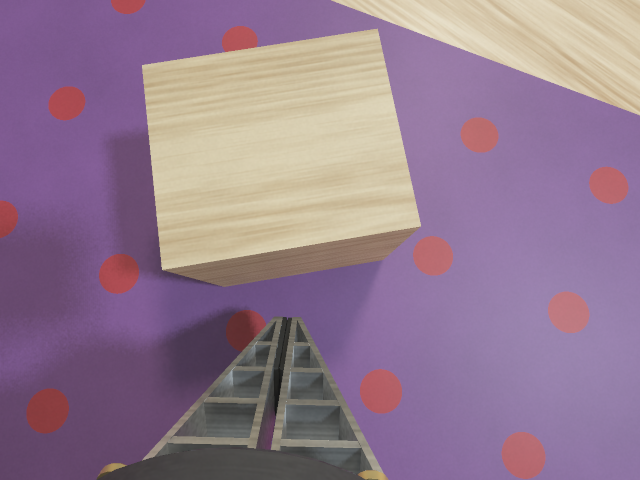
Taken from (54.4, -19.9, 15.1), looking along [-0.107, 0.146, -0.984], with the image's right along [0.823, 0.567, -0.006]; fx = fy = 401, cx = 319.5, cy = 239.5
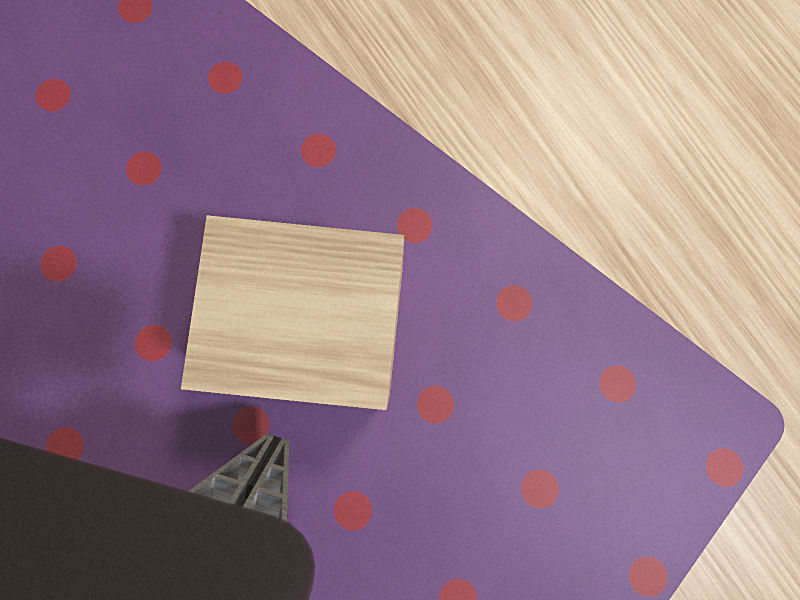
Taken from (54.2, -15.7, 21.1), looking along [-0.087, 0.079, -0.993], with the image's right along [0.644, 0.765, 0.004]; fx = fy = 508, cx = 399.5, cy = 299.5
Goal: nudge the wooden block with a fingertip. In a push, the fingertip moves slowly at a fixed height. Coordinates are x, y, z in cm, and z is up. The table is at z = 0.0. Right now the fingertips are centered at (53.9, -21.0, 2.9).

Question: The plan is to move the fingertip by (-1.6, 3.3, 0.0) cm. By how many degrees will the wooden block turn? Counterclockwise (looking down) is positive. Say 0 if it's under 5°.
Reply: 6

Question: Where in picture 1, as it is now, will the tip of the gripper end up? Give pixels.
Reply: (307, 219)
